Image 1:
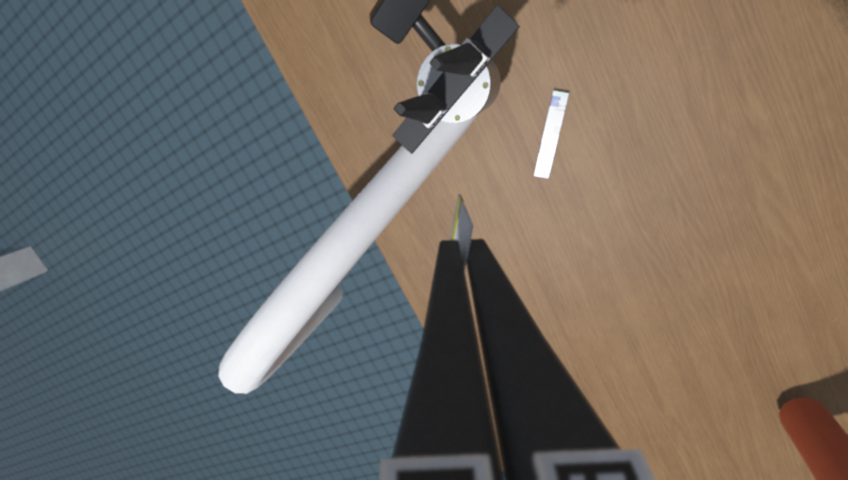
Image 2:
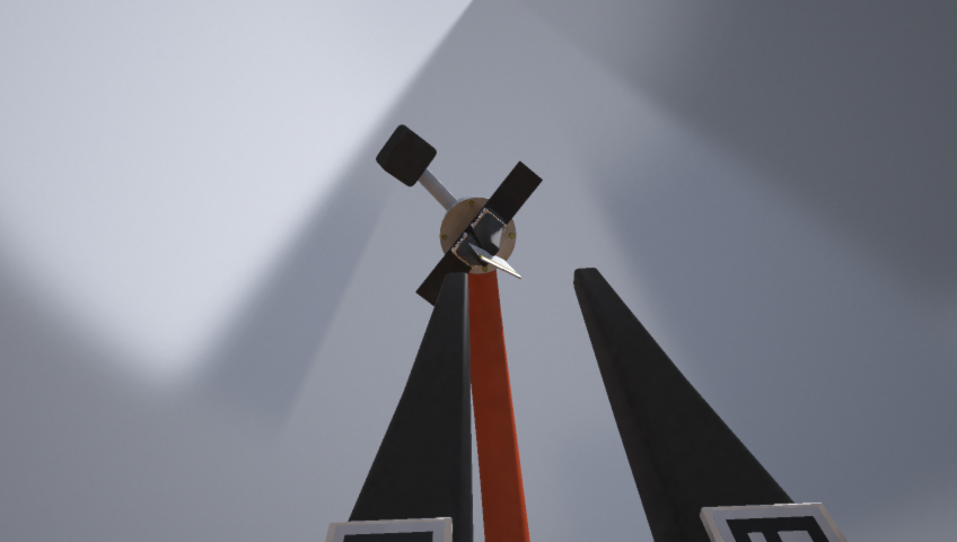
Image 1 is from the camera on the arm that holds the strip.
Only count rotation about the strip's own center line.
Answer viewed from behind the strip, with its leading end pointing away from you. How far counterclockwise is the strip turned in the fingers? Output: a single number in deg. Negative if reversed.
-11
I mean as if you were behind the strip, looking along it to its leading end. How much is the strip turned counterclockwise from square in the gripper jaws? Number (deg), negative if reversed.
-11
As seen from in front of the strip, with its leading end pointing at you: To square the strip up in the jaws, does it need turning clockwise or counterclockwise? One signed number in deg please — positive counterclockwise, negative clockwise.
-11
